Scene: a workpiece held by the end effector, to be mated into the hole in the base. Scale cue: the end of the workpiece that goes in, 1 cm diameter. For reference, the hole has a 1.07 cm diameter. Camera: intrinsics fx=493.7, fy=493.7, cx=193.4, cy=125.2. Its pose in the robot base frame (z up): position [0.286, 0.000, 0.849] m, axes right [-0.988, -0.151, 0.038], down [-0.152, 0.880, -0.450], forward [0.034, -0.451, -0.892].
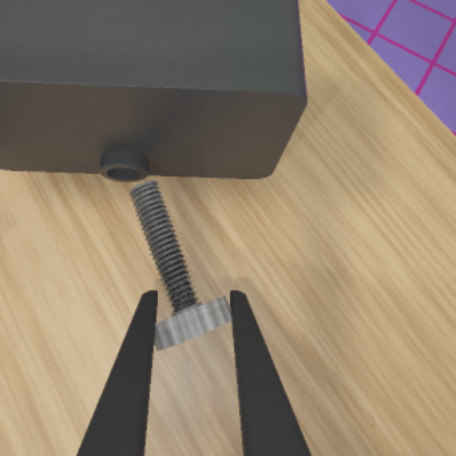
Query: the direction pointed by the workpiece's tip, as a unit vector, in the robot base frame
[0.50, -0.86, 0.10]
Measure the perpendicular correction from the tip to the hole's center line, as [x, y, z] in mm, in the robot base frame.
[6.1, 0.8, 2.7]
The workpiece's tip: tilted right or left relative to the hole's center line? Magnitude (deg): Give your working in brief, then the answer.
Tip at (142, 186)
30 mm back along its center line: (175, 278)
If it were straight, that would be at (135, 284)
The difference has a component of 39.9 px right
At about 3.38 px/mm, that's 39.9 / 3.38 = 11.8 mm
Its rear end leans asin(11.8 / 30) = 23° that way, so its tip points left
=> left, 23°
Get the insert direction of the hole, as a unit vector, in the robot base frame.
[0.13, -0.99, 0.00]
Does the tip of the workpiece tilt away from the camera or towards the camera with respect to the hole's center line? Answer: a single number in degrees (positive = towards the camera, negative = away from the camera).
4
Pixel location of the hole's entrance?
(123, 174)
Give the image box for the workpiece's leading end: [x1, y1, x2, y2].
[128, 180, 157, 192]
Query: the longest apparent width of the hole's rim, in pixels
34 px
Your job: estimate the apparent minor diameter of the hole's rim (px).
12 px
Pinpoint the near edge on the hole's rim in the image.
(123, 167)
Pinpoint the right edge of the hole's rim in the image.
(140, 175)
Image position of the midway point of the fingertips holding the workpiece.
(193, 295)
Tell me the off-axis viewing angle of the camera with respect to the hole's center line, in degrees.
69°
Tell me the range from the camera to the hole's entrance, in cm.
15.9 cm
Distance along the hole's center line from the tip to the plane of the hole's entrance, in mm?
3.0 mm
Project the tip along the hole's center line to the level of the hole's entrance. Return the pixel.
(143, 177)
